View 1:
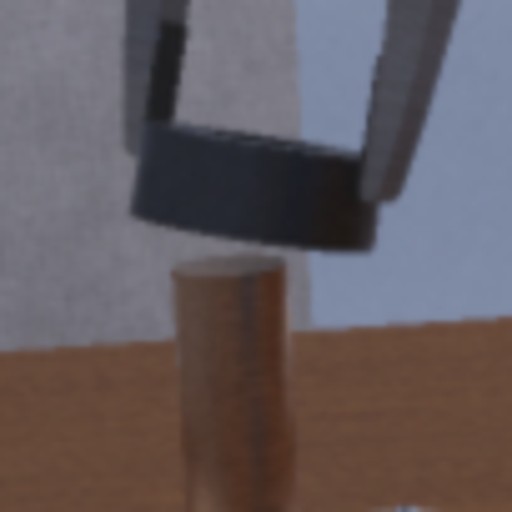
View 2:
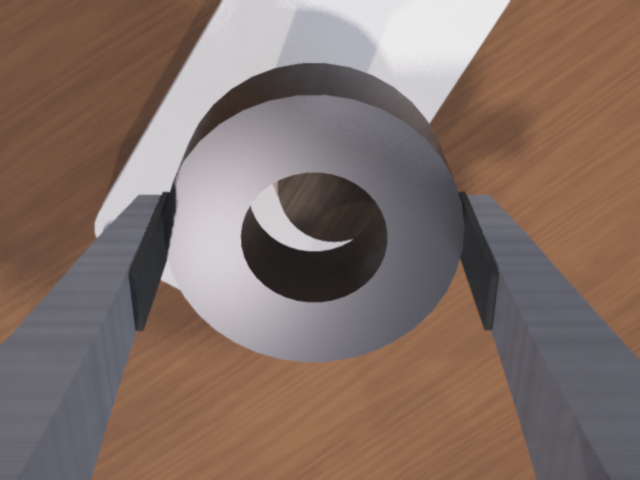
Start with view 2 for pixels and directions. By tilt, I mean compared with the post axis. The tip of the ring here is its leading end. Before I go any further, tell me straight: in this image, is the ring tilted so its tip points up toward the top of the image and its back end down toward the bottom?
Yes
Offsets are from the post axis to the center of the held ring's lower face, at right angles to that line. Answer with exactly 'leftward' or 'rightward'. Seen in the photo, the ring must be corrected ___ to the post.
rightward
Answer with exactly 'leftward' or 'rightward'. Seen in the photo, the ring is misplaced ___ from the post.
leftward
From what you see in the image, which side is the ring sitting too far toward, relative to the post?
The left
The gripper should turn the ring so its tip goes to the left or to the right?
So the tip goes to the left.
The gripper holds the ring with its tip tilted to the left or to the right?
The tip is tilted to the right.
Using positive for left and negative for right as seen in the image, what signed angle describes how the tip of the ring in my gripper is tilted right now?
-7.8°
